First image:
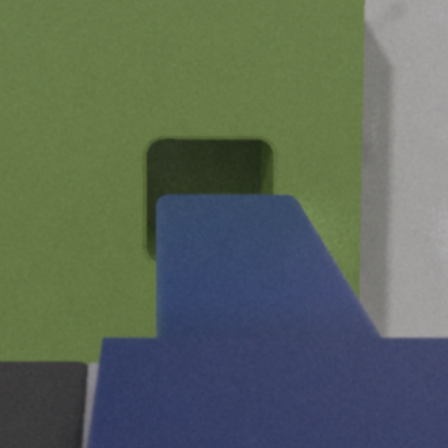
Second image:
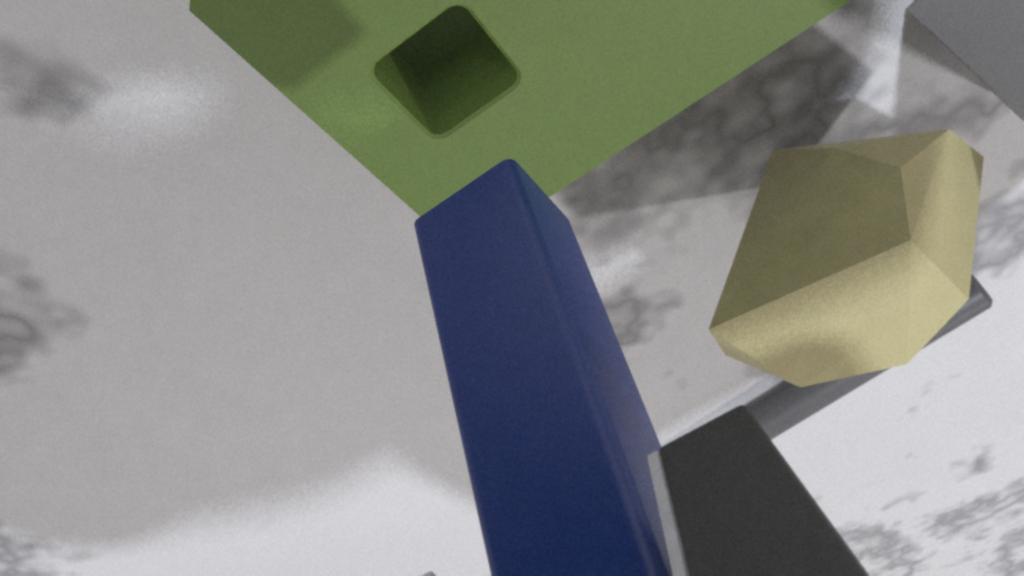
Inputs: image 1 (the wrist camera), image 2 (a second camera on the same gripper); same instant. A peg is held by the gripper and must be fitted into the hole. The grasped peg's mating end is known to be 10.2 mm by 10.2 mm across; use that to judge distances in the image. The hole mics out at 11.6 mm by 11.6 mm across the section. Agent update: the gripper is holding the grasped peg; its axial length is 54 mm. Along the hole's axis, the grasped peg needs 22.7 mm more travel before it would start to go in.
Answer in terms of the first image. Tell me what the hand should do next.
It's lined up and straight, so push it straight in.
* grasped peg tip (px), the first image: (227, 264)
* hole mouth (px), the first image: (210, 202)
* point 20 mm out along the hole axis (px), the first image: (223, 257)
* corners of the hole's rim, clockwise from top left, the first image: (146, 139), (274, 139), (273, 264), (146, 264)
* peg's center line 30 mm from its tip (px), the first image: (268, 433)
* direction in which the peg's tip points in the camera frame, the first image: [0.00, -0.10, 1.00]
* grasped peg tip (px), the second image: (493, 221)
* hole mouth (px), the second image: (447, 75)
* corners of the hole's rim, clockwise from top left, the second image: (367, 70), (460, 0), (523, 80), (436, 141)
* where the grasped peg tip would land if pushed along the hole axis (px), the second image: (448, 77)
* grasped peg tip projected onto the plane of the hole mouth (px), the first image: (211, 200)
